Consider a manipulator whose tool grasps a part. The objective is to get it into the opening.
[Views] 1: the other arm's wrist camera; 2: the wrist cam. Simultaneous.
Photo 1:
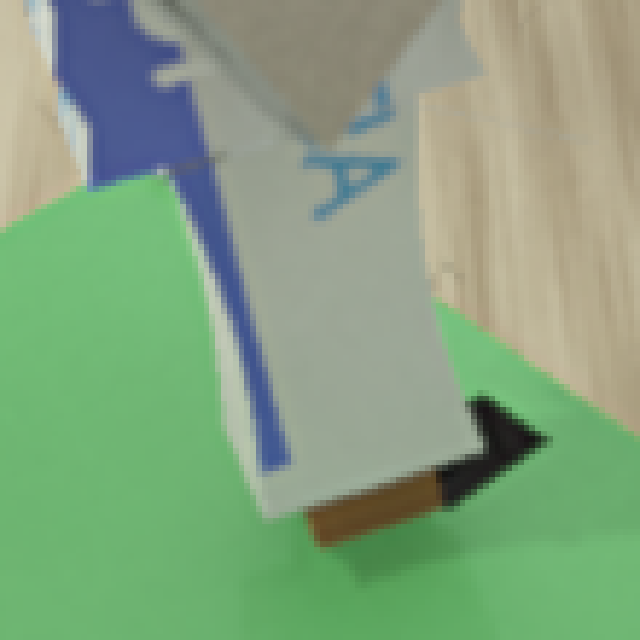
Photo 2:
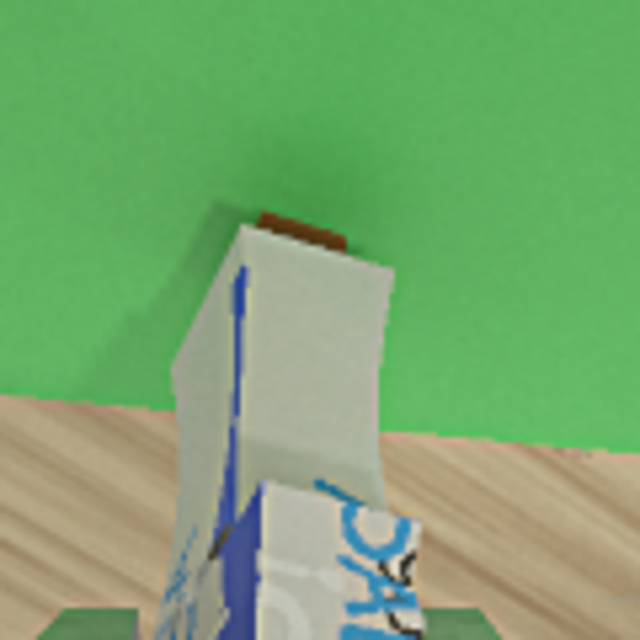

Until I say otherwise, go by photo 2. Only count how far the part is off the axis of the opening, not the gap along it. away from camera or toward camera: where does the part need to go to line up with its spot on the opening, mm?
away from camera, 8.8 mm
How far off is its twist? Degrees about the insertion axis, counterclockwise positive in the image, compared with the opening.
-22
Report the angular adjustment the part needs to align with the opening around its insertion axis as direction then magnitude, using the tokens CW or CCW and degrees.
CCW 22
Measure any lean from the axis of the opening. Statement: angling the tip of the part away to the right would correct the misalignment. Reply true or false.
true
